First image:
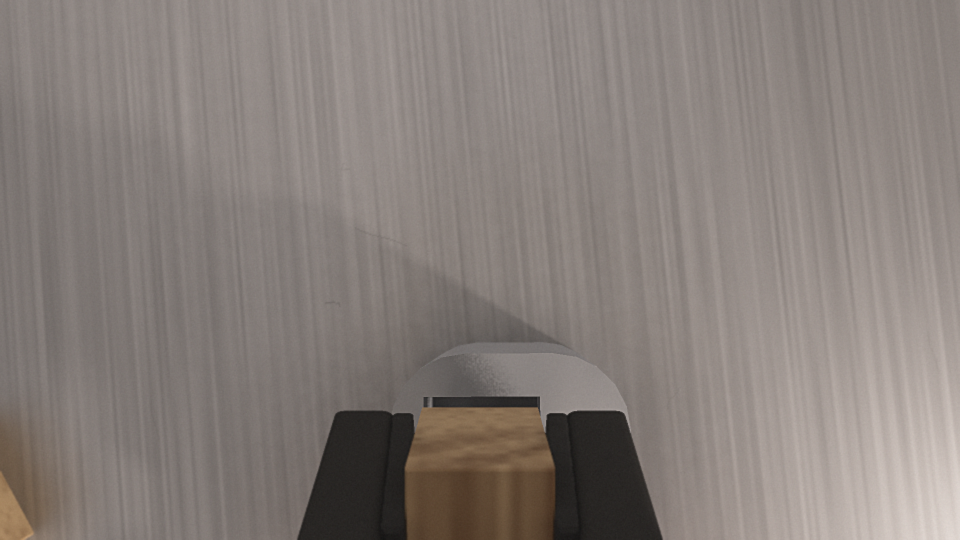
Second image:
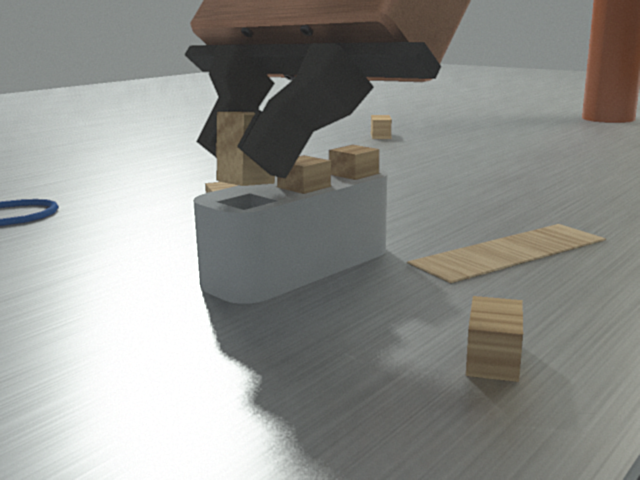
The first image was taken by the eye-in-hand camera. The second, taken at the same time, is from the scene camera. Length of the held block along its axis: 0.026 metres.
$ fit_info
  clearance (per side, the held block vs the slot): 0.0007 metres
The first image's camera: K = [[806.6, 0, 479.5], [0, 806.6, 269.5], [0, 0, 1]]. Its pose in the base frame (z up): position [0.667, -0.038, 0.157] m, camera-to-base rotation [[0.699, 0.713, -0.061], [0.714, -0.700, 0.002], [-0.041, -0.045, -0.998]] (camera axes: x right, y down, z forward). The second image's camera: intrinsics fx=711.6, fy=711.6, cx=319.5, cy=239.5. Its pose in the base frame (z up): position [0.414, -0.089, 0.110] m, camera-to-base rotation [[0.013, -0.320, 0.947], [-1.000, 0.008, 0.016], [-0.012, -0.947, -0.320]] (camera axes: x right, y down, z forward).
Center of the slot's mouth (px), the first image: (482, 455)
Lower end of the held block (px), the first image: (480, 463)
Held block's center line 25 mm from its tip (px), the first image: (480, 537)
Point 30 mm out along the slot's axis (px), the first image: (471, 505)
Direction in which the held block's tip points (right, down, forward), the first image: [0.00, -0.08, 1.00]
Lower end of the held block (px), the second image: (245, 182)
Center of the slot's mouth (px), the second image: (246, 201)
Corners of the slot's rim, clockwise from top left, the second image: (215, 201), (249, 193), (278, 200), (243, 210)
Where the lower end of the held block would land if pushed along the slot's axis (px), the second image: (246, 201)
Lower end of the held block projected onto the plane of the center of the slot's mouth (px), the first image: (482, 453)

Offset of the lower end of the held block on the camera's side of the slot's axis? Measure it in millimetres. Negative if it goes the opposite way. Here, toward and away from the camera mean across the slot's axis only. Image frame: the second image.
0

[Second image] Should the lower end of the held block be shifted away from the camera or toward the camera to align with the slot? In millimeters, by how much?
0 mm

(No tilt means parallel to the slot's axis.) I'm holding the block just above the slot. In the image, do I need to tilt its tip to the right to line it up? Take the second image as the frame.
Yes

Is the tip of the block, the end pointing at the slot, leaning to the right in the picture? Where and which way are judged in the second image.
No

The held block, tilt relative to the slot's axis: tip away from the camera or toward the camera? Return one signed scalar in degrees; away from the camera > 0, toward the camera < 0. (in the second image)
-6

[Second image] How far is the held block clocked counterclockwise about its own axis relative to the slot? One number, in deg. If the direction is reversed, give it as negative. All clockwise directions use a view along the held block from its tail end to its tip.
-1

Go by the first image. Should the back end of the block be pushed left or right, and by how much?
Left, 2°

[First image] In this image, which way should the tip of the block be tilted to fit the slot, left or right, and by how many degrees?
Right, 2 degrees
